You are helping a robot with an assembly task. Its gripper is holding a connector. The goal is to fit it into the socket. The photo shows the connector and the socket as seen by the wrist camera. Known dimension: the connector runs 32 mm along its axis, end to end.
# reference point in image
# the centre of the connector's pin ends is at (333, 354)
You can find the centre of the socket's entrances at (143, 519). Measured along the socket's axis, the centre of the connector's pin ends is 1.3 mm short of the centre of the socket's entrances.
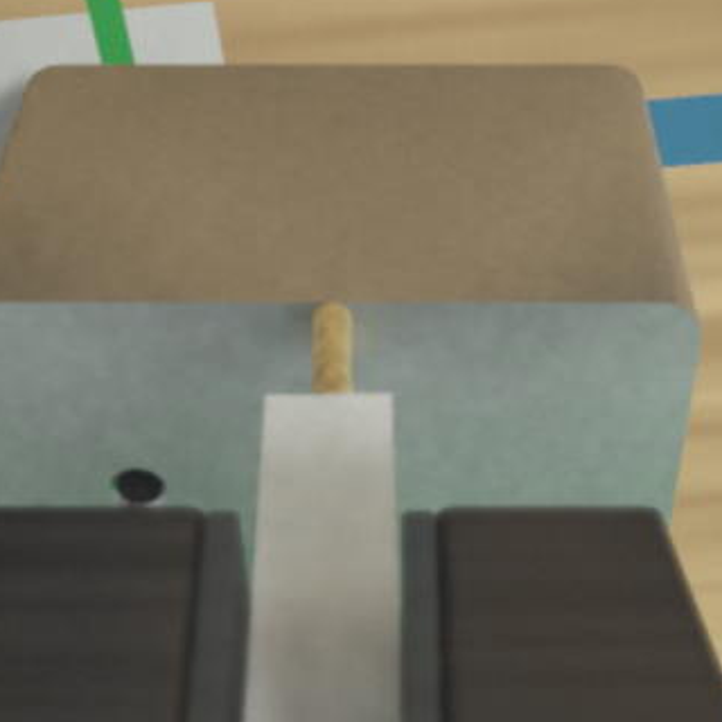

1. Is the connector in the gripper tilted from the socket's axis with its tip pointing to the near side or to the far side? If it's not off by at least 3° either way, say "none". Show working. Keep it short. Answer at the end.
If it were straight, the connector would be seen about 38° from end-on
It's seen about 39° from end-on
Its rear end leans 39 - 38 = 1° to the far side, so its tip points to the near side
So: none
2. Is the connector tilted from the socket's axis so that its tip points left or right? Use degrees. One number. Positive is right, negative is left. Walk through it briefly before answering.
Tip at (333, 354)
20 mm back along its center line: (329, 627)
If it were straight, that would be at (320, 625)
The difference has a component of 9.1 px right
At about 21.76 px/mm, that's 9.1 / 21.76 = 0.4 mm
Its rear end leans asin(0.4 / 20) = 1° that way, so its tip points left
So: -1
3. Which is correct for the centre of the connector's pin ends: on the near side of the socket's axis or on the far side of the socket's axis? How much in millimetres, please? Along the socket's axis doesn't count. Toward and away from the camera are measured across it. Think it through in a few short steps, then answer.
Tip at (333, 354), socket at (143, 519)
Gap along the axis ≈ 1.3 mm
Pushed straight in, it lands at (334, 340)
Its miss has a component of 199.6 px to the near side
Scale that way ≈ 12.63 px/mm
Offset = 199.6 / 12.63 = 15.8 mm
So: Near side, 15.8 mm
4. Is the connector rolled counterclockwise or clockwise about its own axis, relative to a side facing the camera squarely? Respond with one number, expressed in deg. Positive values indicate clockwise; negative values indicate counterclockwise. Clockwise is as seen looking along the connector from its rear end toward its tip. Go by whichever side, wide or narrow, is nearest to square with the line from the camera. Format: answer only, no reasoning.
-2
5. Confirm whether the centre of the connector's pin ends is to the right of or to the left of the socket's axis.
Right
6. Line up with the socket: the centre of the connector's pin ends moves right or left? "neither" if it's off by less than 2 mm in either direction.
Left
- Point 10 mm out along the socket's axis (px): (122, 641)
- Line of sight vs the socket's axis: 45°
